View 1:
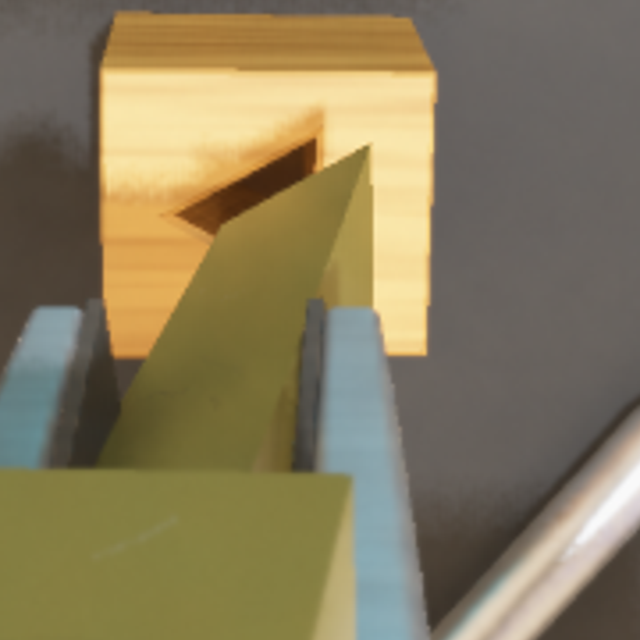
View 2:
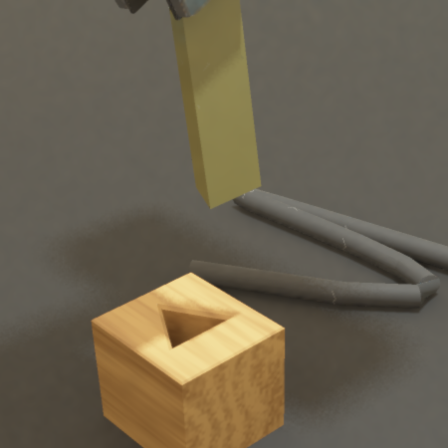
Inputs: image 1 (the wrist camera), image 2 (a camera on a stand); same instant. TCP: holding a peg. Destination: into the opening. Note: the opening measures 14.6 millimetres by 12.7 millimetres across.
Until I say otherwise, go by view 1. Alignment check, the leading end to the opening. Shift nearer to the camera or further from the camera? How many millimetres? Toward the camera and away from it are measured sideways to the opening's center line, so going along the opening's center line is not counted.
further, 7.3 mm
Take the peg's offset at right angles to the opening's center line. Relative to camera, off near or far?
Near
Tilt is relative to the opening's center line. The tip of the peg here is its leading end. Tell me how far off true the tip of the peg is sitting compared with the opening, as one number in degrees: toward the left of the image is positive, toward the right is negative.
-9°
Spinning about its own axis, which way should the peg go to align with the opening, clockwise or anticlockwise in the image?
It should go clockwise.
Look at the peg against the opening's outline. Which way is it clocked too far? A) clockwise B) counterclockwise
B
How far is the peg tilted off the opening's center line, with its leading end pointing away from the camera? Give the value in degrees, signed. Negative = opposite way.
2
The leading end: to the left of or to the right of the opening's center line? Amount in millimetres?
right, 4.4 mm
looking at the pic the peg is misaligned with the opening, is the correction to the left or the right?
to the left
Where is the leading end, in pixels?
[322, 225]
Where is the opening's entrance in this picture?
[268, 217]
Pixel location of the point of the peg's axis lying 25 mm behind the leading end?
[278, 337]
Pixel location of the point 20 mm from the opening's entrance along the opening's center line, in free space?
[273, 289]
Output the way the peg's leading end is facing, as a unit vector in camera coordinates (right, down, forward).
[0.04, -0.24, 0.97]
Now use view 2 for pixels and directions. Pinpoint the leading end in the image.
[222, 193]
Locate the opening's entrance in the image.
[186, 322]
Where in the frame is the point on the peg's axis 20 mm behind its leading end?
[208, 88]
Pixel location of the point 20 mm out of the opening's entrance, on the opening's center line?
[181, 237]
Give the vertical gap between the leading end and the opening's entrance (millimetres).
27.7 mm
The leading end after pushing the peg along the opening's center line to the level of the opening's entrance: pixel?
[226, 314]
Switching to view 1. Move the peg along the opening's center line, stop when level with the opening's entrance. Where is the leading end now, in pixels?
[307, 134]
